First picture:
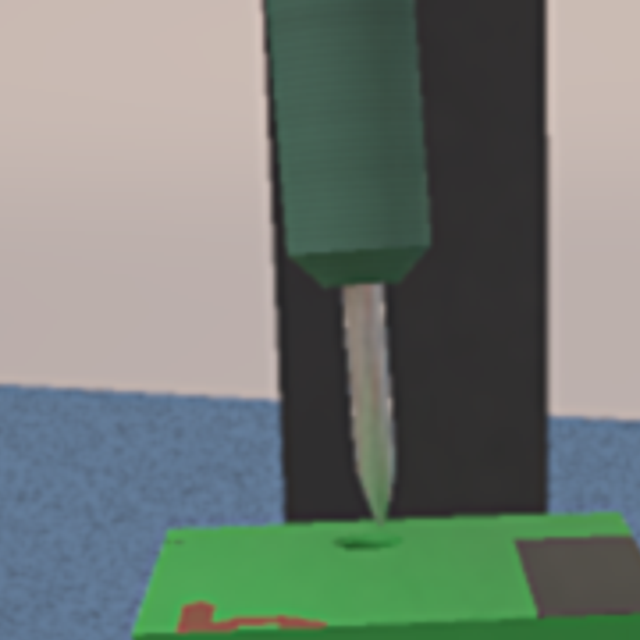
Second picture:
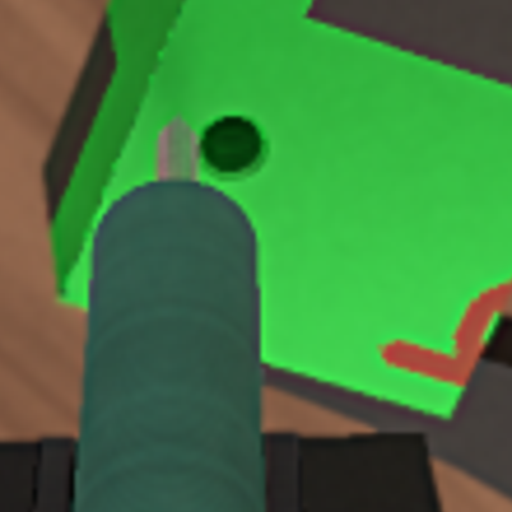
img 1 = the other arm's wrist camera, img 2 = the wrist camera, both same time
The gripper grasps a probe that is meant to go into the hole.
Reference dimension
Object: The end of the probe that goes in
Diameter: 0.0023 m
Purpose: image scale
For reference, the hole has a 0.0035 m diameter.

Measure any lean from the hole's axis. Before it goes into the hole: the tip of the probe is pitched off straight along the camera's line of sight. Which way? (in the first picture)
Toward the lens

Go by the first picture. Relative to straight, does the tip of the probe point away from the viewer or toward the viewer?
toward

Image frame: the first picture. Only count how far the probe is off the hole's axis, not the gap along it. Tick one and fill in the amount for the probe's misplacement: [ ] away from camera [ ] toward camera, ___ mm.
Away from camera, 3.6 mm

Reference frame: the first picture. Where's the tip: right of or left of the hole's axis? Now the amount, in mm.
right, 0.8 mm

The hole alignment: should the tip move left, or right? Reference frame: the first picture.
left

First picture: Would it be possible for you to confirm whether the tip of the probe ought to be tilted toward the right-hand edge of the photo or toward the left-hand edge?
It ought to be tilted toward the left-hand edge.
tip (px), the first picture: (380, 525)
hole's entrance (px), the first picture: (368, 541)
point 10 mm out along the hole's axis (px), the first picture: (360, 372)
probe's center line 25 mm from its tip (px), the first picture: (347, 97)
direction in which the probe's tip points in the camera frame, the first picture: [0.07, 0.97, 0.24]
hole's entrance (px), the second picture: (232, 147)
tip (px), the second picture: (178, 117)
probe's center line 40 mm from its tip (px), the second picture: (169, 502)
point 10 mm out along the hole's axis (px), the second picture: (252, 229)
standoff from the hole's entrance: 0.2 mm
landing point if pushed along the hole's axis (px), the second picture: (178, 115)
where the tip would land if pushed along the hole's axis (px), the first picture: (380, 528)

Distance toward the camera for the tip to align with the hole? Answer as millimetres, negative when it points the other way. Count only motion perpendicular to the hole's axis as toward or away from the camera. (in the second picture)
-2.7

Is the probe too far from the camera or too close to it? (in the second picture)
Too close to the camera, by 2.7 mm.

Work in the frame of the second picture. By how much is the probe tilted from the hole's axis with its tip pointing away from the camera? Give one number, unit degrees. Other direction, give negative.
+1.6

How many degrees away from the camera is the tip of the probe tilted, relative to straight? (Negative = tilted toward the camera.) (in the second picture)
1.6°
